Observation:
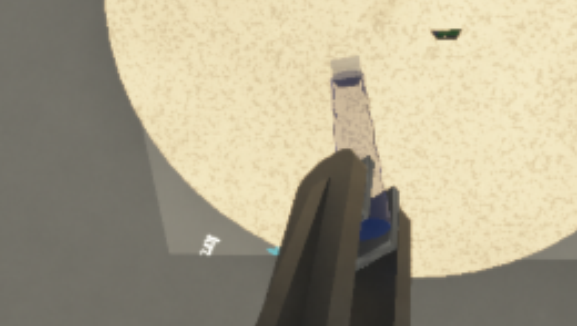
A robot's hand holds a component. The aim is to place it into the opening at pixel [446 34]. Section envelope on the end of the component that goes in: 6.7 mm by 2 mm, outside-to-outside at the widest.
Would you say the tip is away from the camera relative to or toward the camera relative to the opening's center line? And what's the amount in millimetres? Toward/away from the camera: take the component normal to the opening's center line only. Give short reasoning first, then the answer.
Tip at x=345, y=61, opening at x=446, y=34
Gap along the axis ≈ 12.3 mm
Pushed straight in, it lands at x=353, y=40
Its miss has a component of 31.8 px away from the camera
Scale that way ≈ 3.78 px/mm
Offset = 31.8 / 3.78 = 8.4 mm
Answer: Away, 8.4 mm
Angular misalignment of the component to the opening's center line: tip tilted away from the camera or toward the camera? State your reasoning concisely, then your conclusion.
Tip at x=345, y=61
50 mm back along its center line: x=355, y=143
If it were straight, that would be at x=298, y=174
The difference has a component of 41.6 px toward the camera
At about 4.76 px/mm, that's 41.6 / 4.76 = 8.7 mm
Its rear end leans asin(8.7 / 50) = 10° that way, so its tip points away from the camera
Answer: Away
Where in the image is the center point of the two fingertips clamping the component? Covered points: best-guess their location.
x=356, y=189
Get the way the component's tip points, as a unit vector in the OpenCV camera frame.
[-0.08, -0.29, 0.95]
